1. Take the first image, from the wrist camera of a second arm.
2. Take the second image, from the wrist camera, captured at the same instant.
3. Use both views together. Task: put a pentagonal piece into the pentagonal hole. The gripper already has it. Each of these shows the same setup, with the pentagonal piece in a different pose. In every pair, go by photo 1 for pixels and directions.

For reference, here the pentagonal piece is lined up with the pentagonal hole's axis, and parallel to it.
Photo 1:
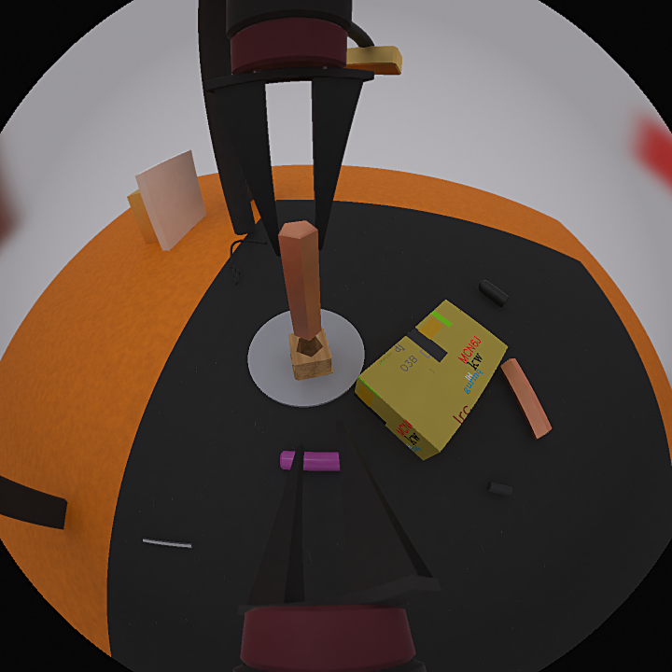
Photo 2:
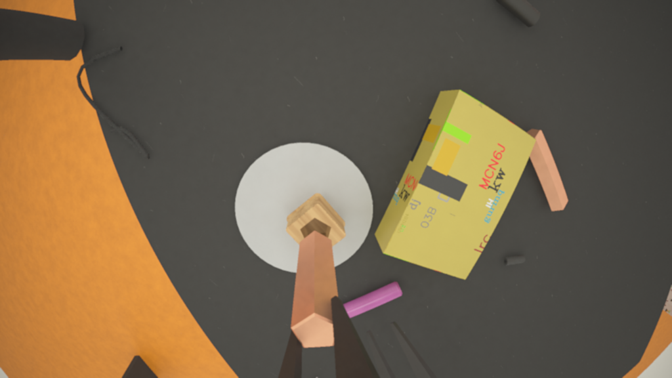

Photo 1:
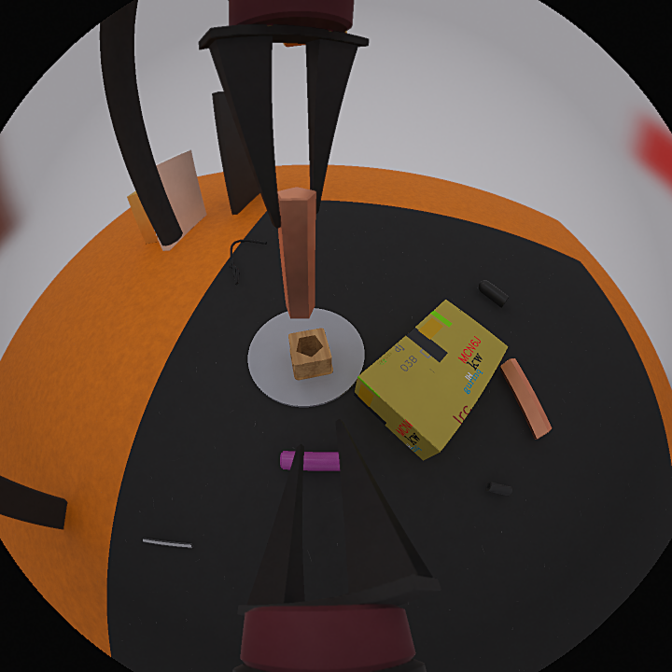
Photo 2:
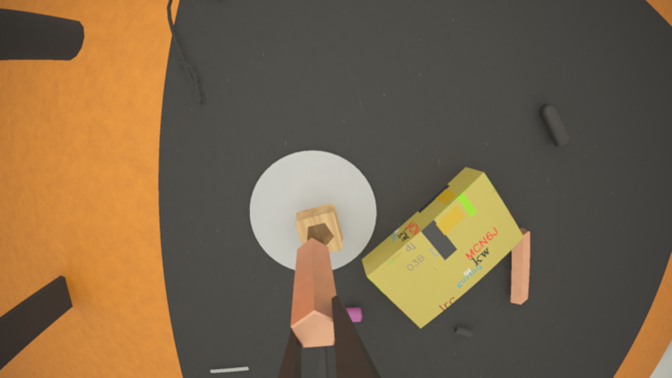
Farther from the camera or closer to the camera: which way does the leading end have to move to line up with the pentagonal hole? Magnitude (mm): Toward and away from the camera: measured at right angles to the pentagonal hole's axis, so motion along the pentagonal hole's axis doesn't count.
4.2 mm closer
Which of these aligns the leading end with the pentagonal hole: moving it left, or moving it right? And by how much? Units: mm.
4.4 mm right
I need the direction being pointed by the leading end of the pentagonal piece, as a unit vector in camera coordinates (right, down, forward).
[-0.06, 0.61, 0.79]
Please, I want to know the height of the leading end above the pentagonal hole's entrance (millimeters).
52.5

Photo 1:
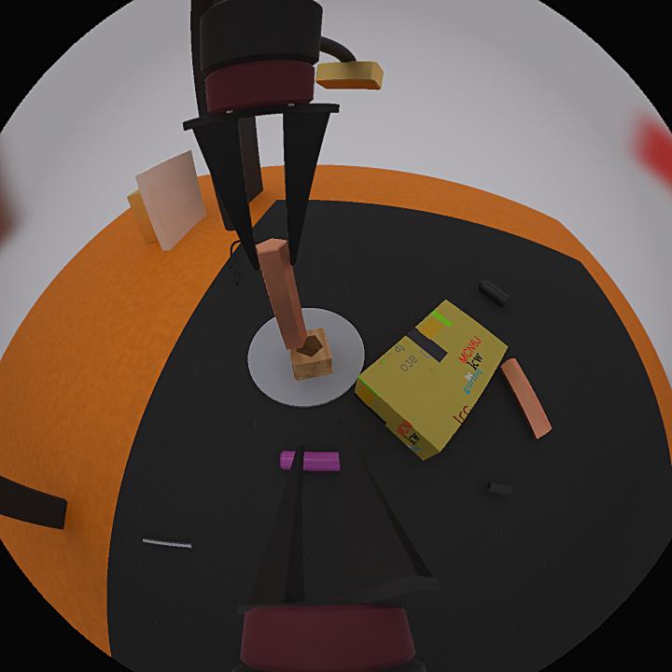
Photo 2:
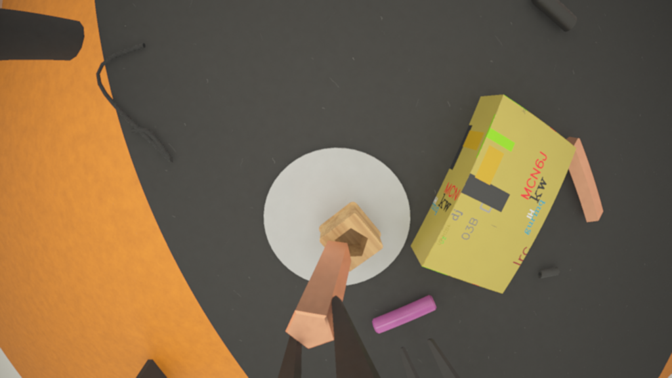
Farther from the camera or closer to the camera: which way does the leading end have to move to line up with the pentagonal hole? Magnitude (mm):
3.4 mm closer
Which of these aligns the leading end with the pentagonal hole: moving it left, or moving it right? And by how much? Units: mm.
14.6 mm right
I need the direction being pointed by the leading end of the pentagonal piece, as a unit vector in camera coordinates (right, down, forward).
[0.08, 0.70, 0.71]
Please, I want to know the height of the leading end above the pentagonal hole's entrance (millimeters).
7.1

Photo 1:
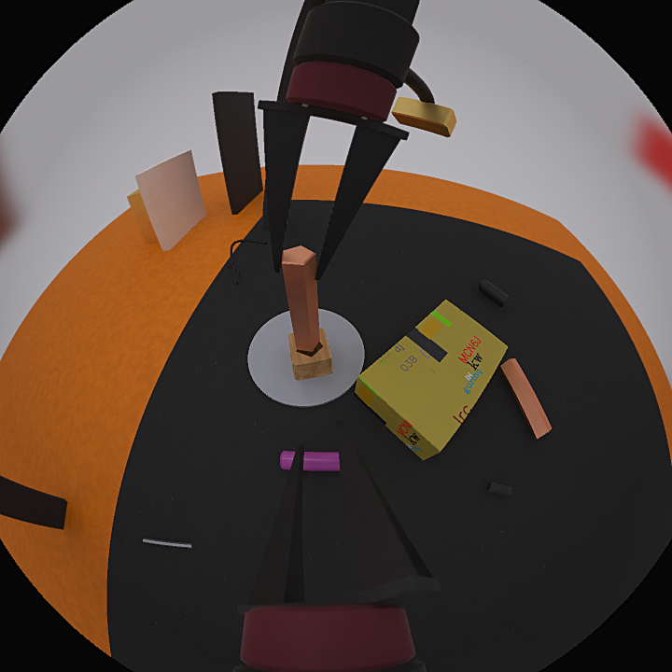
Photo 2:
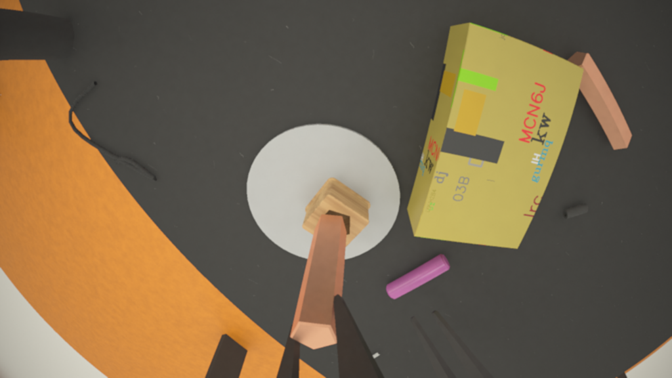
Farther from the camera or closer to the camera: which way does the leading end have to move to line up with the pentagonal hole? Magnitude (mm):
2.6 mm closer
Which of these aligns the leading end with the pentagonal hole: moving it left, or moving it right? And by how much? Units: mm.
2.0 mm right
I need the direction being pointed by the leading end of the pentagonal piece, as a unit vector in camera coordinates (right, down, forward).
[-0.02, 0.61, 0.79]
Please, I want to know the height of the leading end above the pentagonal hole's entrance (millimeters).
2.4
